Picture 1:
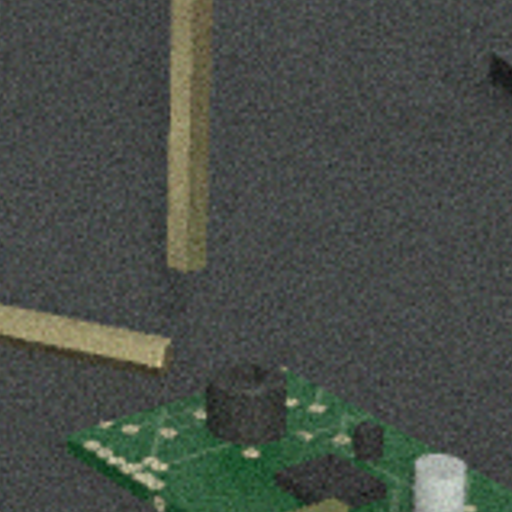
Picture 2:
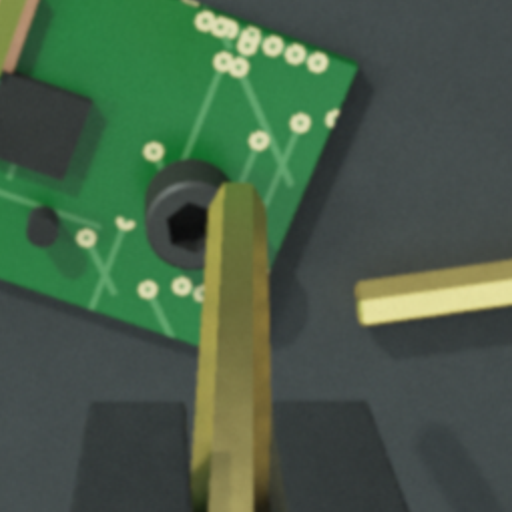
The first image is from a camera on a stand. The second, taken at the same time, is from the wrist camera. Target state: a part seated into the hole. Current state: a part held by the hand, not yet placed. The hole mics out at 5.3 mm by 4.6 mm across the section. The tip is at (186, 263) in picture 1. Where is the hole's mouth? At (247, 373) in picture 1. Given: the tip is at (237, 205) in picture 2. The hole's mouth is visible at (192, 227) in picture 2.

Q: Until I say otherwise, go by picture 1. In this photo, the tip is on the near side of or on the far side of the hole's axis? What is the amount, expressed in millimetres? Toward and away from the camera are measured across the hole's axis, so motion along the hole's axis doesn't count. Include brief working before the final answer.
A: Picture 1: tip at (186, 263), hole at (247, 373)
Picture 2: tip at (237, 205), hole at (192, 227)
Let g be the gap along the axis, d the offset away from picture 1's camera, and s the offset to the right in picture 1
s ≈ -6.9 mm
In picture 1 it looks 11.9 mm out along the axis: 0.9 g + 0.43 d = 11.9
In picture 2 it looks -1.5 mm out along the axis: 0.36 g + 0.85 d + 0.38 s = -1.5
Solving: g = 15.8 mm, d = -5.4 mm
=> near side, 5.4 mm

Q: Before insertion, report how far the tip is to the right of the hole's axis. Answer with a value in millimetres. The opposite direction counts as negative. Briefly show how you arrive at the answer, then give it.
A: Tip at (186, 263), hole at (247, 373)
Gap along the axis ≈ 15.8 mm
Pushed straight in, it lands at (185, 391)
Its miss has a component of 61.4 px left
Scale that way ≈ 8.91 px/mm
Offset = 61.4 / 8.91 = 6.9 mm
=> -6.9

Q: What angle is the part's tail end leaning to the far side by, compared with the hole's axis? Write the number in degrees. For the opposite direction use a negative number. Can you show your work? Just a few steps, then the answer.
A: If it were straight, the part would be seen about 67° from end-on
It's seen about 61° from end-on
Its tail end leans 67 - 61 = 6° to the near side, so its tip points to the far side
=> -6

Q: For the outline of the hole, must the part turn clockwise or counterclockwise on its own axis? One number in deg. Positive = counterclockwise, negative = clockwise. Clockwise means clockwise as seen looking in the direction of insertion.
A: -21
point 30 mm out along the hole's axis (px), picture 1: (250, 129)
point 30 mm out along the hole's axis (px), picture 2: (204, 359)
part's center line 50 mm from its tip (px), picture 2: (233, 421)
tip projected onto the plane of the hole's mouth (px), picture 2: (229, 146)

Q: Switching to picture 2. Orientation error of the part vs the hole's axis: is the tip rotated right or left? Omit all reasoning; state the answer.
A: right

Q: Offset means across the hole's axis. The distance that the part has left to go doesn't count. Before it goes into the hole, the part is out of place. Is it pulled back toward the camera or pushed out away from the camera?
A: Pulled back

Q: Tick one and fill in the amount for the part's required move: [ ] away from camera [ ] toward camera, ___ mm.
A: Away from camera, 7.6 mm
